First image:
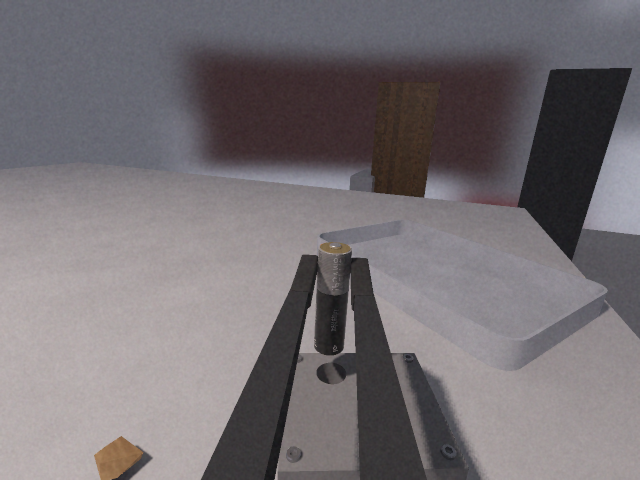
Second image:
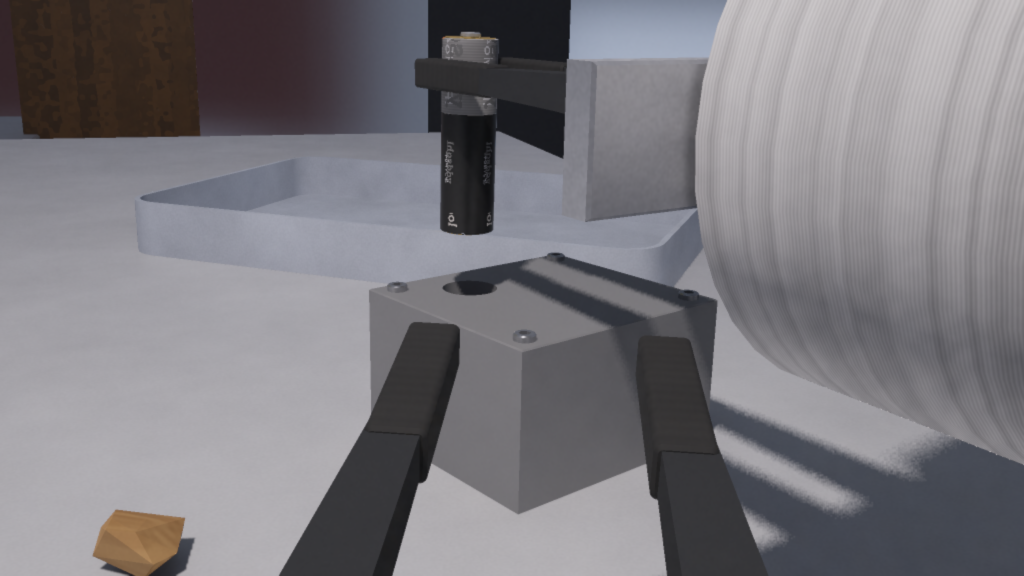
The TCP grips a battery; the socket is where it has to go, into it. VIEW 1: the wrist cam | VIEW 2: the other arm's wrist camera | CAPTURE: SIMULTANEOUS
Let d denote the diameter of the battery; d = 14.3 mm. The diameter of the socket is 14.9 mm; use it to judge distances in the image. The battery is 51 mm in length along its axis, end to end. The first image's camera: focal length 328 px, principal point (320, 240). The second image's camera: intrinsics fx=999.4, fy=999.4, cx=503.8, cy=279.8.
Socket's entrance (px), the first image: (331, 373)
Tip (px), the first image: (328, 346)
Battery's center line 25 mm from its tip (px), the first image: (331, 299)
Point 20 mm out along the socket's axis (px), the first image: (333, 338)
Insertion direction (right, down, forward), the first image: [-0.03, 0.94, 0.33]
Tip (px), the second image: (466, 230)
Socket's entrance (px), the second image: (469, 287)
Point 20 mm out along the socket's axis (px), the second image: (470, 216)
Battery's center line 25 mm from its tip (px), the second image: (468, 136)
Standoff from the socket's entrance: 16.5 mm
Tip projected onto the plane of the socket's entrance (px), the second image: (466, 289)
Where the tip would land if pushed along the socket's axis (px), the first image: (327, 374)
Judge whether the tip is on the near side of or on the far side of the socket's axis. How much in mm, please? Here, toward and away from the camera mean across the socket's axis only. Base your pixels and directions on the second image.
1.9 mm to the near side
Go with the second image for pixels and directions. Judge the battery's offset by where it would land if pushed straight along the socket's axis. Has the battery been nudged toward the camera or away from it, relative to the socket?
Toward it
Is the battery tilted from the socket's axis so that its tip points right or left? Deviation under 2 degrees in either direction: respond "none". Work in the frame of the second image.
none
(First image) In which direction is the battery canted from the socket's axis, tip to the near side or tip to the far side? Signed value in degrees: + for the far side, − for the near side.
0
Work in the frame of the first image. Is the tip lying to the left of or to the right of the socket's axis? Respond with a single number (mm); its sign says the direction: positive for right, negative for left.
-1.9
